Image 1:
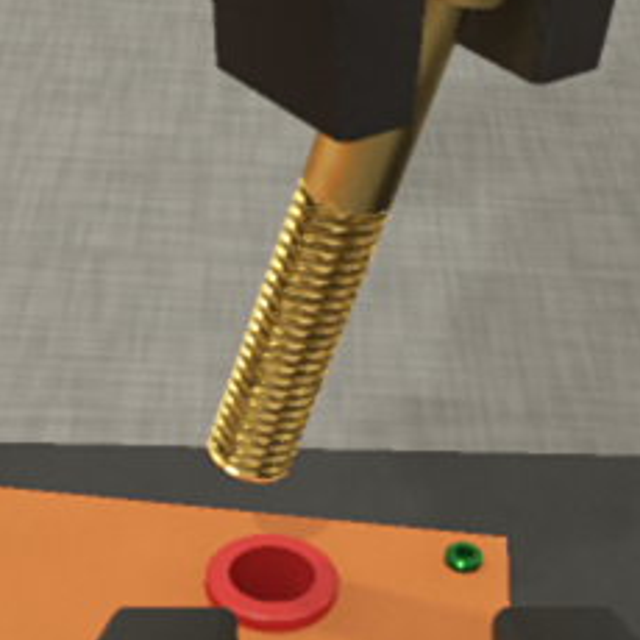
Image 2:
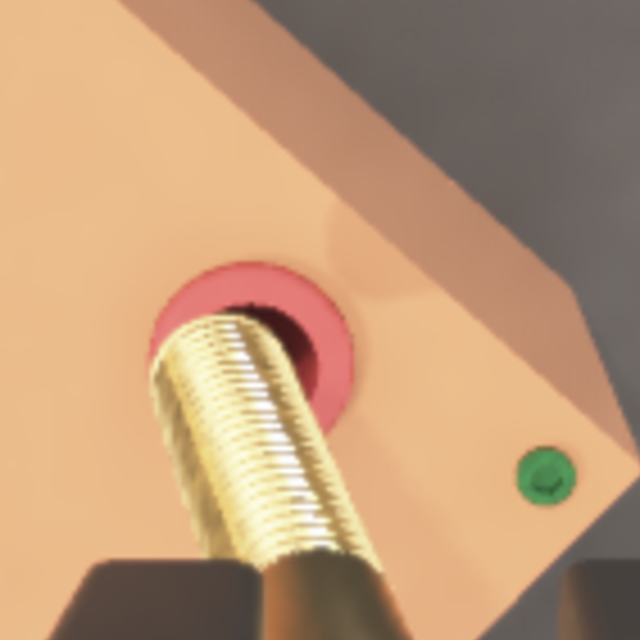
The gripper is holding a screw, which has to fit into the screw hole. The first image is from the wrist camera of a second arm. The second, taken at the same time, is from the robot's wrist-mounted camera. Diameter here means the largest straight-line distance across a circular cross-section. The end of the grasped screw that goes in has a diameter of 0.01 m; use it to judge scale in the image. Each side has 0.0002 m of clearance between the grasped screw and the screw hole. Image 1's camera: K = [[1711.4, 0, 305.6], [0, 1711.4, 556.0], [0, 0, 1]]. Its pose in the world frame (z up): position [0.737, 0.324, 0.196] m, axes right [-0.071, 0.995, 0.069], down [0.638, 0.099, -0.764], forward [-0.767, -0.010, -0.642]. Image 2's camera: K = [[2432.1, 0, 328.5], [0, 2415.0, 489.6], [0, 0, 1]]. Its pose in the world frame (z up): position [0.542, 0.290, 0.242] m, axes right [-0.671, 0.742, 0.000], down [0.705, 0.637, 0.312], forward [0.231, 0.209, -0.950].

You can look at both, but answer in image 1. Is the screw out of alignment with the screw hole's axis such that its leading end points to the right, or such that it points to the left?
Left
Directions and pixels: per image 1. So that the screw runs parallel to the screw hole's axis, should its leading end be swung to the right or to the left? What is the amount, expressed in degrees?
Right, 14 deg
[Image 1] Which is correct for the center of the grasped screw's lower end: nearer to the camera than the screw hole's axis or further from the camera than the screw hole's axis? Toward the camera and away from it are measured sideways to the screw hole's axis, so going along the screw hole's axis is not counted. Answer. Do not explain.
Further
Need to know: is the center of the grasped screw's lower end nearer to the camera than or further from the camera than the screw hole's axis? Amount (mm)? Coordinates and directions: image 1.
Further, 2 mm
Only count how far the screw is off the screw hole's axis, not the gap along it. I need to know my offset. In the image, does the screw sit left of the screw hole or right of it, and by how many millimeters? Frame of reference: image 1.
Left of it, 4 mm
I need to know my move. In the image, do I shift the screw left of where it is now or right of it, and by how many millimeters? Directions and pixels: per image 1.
Right of it, 4 mm
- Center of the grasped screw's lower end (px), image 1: (247, 456)
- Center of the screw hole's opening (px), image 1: (272, 573)
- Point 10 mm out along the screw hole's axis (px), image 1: (277, 507)
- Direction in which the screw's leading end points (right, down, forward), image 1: [-0.31, 0.73, 0.61]
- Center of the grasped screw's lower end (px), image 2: (218, 376)
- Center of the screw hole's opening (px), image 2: (250, 369)
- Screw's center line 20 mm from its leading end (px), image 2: (267, 504)
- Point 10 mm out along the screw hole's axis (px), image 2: (246, 405)
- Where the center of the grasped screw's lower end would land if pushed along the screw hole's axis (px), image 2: (227, 321)
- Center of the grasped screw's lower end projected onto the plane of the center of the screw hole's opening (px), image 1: (241, 561)
